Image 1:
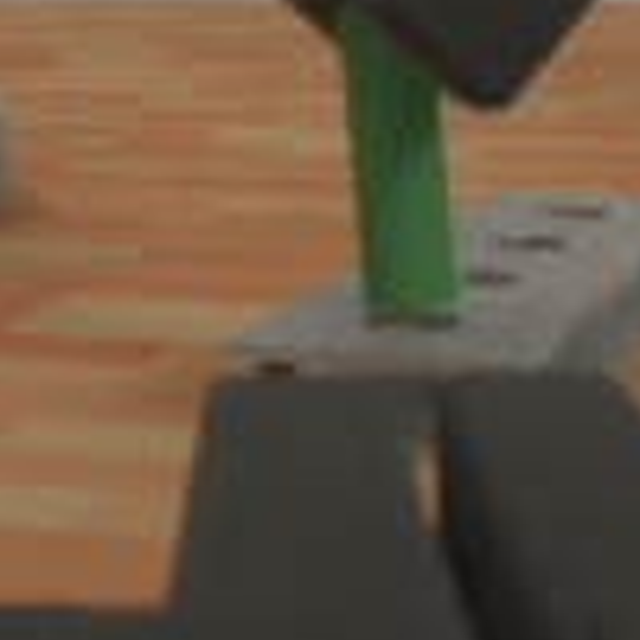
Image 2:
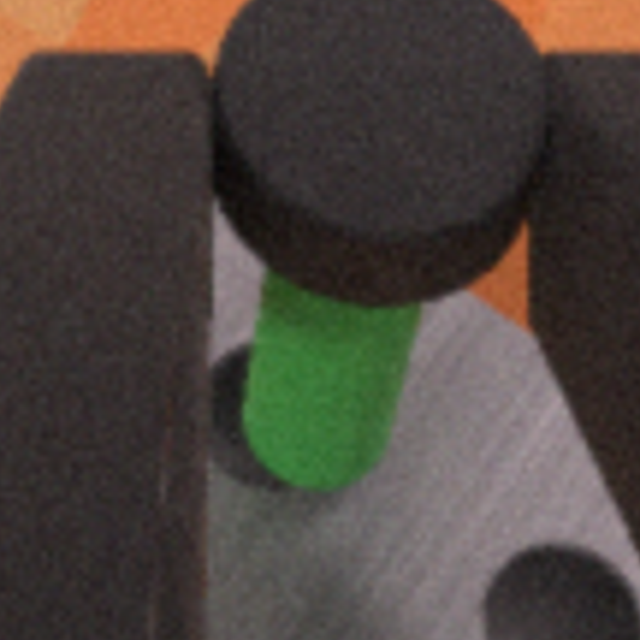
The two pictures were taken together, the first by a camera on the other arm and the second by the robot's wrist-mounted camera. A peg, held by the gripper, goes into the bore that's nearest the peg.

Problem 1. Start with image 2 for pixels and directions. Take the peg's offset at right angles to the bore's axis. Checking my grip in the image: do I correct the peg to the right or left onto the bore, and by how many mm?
Left, 3.8 mm

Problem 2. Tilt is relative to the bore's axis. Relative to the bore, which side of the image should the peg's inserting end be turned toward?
Right

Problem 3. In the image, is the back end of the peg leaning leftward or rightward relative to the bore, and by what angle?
Rightward, 3.0°

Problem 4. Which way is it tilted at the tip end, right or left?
left

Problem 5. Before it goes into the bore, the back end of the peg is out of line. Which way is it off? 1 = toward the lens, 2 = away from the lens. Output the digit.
2

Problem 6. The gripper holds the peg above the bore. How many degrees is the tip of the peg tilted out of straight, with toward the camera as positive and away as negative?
+4.4°
